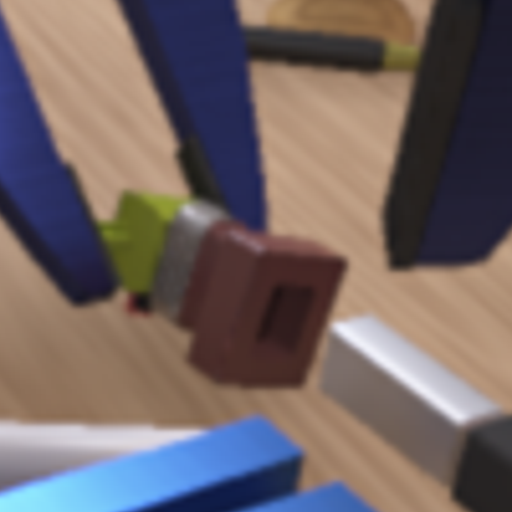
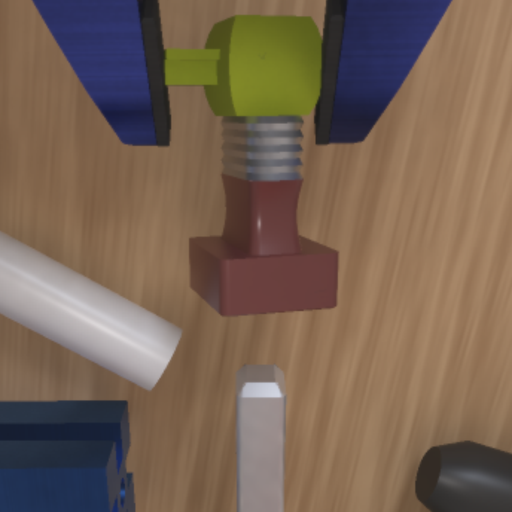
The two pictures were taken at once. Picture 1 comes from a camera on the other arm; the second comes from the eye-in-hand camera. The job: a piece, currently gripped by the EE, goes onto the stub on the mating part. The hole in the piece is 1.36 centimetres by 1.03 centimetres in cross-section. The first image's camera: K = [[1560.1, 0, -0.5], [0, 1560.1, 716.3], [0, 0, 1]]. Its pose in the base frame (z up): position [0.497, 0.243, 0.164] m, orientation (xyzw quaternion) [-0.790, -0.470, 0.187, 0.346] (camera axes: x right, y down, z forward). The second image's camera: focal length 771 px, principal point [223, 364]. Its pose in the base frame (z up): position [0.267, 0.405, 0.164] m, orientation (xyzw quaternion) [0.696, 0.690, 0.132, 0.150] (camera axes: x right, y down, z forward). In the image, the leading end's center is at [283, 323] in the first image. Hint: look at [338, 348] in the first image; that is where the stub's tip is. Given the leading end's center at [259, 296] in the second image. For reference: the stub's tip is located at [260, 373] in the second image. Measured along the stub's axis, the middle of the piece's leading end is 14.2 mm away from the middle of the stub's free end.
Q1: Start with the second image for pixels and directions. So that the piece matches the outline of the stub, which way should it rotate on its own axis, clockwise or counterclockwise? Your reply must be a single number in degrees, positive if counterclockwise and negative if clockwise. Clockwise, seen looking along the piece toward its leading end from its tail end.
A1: -17
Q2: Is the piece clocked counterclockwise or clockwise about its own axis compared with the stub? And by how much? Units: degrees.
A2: counterclockwise, 17 degrees
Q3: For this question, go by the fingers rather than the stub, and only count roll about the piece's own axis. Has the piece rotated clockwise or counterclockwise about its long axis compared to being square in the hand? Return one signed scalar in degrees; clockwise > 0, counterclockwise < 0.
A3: -17
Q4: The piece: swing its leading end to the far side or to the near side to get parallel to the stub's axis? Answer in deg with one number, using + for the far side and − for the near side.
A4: 5
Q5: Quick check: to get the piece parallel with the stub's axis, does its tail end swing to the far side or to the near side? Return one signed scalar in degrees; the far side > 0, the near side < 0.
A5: -5
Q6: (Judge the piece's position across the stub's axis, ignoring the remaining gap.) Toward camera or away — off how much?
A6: 2.6 mm away from the camera.
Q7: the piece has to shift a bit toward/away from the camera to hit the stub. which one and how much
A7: toward, 2.6 mm
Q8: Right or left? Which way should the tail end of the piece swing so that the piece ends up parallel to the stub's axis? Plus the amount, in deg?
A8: 0 degrees
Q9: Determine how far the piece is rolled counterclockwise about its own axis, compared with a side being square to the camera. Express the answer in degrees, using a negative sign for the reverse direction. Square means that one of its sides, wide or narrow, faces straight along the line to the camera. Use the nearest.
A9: 18
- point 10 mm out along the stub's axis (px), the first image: [301, 320]
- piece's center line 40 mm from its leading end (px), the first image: [155, 243]
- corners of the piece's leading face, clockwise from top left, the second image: [188, 286], [290, 279], [339, 308], [221, 317]
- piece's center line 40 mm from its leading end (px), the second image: [260, 64]
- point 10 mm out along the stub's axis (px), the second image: [260, 323]
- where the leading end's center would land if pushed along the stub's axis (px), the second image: [259, 367]
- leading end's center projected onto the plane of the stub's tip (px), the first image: [334, 361]
